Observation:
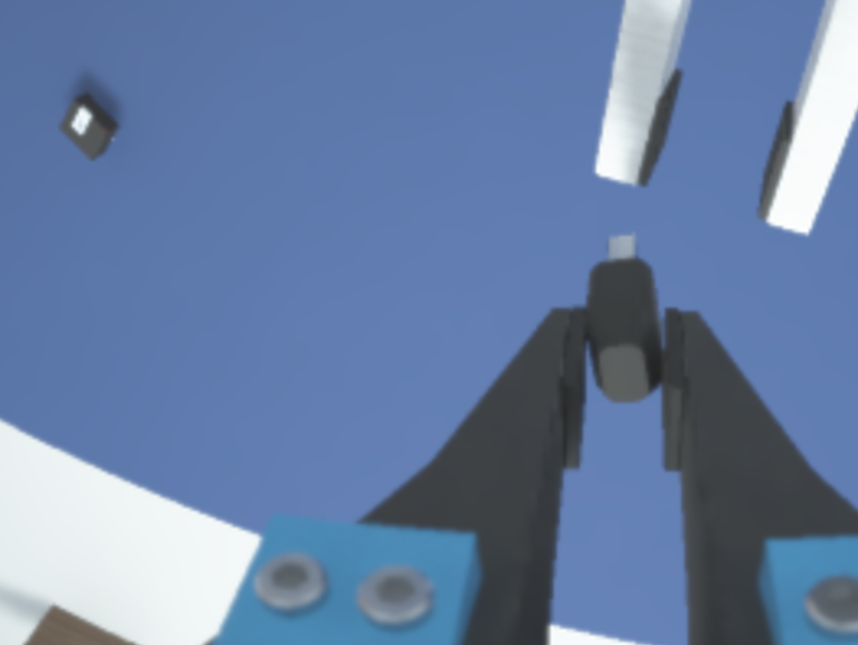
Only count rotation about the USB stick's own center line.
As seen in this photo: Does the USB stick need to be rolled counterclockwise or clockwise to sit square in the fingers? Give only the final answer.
clockwise
